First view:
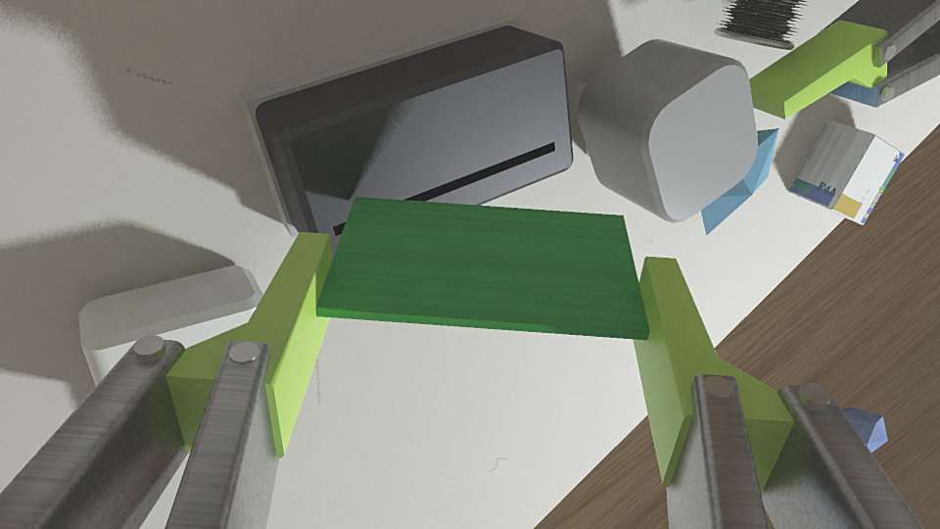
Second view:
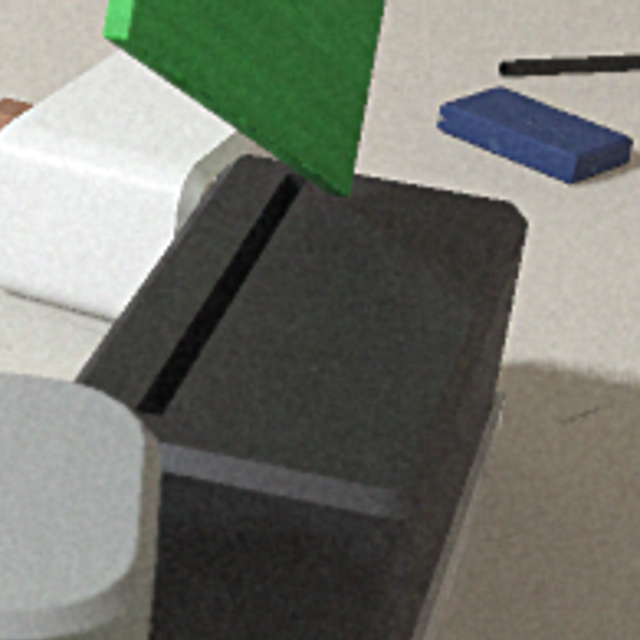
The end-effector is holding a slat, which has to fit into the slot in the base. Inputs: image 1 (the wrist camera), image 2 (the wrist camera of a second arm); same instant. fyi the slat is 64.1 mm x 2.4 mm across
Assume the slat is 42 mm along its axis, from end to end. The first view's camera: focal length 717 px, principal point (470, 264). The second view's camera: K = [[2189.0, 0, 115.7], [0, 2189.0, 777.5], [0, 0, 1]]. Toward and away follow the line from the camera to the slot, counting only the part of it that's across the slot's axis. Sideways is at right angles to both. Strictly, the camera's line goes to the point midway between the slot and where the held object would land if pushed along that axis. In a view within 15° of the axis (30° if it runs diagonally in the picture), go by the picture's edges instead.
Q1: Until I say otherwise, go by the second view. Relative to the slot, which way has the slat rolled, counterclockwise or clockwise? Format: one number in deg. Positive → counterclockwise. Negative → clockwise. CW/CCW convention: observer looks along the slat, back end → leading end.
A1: -11
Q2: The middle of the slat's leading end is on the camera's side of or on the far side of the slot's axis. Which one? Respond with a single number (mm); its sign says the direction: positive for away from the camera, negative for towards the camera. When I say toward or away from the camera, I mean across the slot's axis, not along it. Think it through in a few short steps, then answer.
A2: The second view: leading end at (242, 128), slot at (230, 281)
The first view: leading end at (488, 209), slot at (450, 186)
Let g be the gap along the axis, d the offset away from the second view's camera, and s the offset to the right in the second view
s ≈ -0.6 mm
In the second view it looks 15.1 mm out along the axis: 0.91 g + 0.41 d = 15.1
In the first view it looks -1.1 mm across the axis (down is positive): 0.9 d - 0.43 s = -1.1
Solving: g = 17.3 mm, d = -1.5 mm
So: -1.5
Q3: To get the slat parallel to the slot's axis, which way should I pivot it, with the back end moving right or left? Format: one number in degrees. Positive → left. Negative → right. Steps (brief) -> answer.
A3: Leading end at (242, 128)
10 mm back along its center line: (259, 27)
If it were straight, that would be at (252, 29)
The difference has a component of 6.9 px right
At about 10.06 px/mm, that's 6.9 / 10.06 = 0.7 mm
Its back end leans asin(0.7 / 10) = 4° that way, so its leading end points left
So: 4
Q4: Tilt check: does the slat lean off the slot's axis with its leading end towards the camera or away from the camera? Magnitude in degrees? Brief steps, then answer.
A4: If it were straight, the slat would be seen about 70° from end-on
It's seen about 101° from end-on
Its back end leans 101 - 70 = 31° away from the camera, so its leading end points towards the camera
So: Towards, 31°
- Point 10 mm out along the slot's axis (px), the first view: (468, 200)
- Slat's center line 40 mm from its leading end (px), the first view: (482, 317)
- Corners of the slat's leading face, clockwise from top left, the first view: (356, 196), (621, 214), (620, 223), (357, 204)
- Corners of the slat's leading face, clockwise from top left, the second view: (103, 38), (128, 40), (348, 197), (328, 195)
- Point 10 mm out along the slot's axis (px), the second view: (240, 191)
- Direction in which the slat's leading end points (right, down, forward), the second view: [-0.17, 0.98, 0.10]
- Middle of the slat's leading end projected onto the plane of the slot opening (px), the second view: (224, 286)
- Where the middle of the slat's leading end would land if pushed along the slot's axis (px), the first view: (456, 185)
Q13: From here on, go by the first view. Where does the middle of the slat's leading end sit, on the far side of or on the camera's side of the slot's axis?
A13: Far side
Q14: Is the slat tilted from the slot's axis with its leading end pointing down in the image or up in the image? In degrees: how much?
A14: Up, 26°
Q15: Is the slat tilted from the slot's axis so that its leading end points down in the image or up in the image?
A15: Up
